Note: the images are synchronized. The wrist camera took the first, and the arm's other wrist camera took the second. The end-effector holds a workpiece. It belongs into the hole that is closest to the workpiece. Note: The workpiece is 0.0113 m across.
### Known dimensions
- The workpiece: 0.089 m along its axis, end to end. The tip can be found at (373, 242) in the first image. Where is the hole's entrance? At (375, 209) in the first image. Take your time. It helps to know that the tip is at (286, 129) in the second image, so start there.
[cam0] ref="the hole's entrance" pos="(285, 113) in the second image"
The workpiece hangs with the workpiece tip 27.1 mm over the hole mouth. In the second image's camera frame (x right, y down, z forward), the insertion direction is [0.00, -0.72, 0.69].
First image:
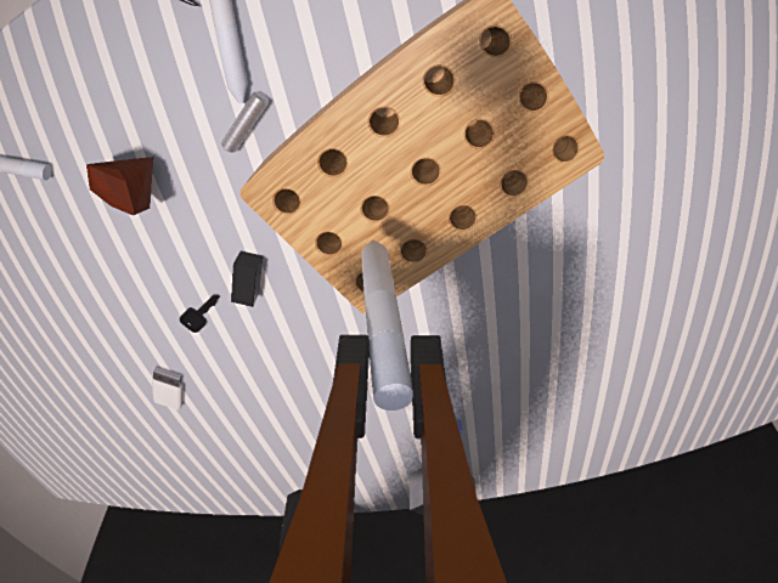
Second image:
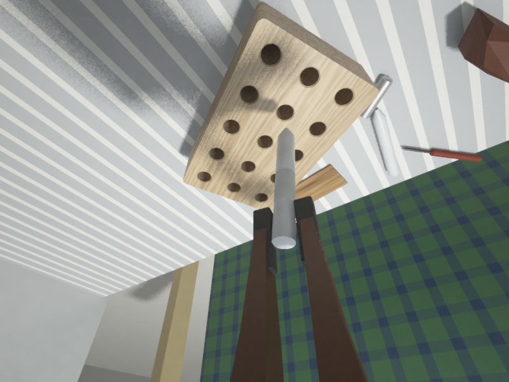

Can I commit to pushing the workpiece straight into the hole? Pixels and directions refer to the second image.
No. Tilt the workpiece's back end 5 degrees right, pivoting on its tip. Shift the workpiece 0.8 mm right and 3.8 mm farther from the camera. Then guide it straight in.
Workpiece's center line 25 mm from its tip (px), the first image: (377, 273)
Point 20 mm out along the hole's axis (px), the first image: (373, 227)
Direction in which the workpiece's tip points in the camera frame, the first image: [-0.09, -0.57, 0.82]
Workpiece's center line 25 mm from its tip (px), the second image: (285, 153)
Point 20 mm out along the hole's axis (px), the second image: (287, 127)
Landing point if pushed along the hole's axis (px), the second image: (283, 108)
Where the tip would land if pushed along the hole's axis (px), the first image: (375, 216)

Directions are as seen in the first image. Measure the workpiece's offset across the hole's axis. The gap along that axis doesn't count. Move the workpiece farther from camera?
No
